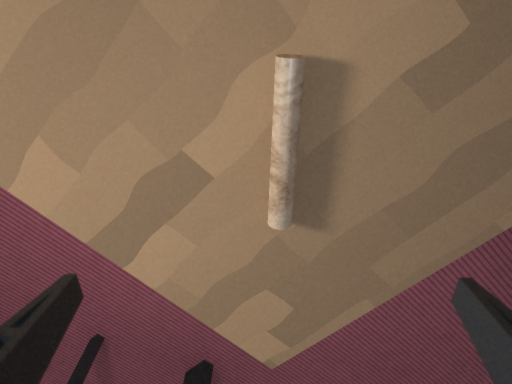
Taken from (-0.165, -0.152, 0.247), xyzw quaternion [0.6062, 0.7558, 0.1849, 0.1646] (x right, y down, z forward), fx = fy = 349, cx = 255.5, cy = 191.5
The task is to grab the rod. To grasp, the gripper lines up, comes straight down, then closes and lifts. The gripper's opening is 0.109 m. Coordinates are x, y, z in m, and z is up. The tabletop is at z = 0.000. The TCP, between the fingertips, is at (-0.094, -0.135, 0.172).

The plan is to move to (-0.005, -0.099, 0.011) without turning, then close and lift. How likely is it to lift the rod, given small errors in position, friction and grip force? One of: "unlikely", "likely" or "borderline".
unlikely

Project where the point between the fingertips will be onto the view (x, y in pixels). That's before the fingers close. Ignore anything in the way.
(284, 233)

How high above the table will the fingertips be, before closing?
0.011 m
